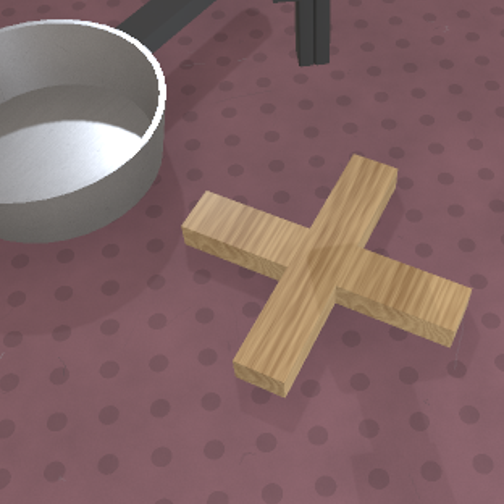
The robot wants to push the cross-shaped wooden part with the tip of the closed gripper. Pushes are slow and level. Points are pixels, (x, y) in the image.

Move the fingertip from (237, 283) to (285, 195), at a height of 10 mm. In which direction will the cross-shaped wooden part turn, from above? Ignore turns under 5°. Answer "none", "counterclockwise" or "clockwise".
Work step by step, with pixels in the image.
In the image, it goes mostly up.
The center of mass is at (322, 265).
The push's line passes left of the center of mass.
Pushing up, left of the center of mass, turns it clockwise.
Answer: clockwise
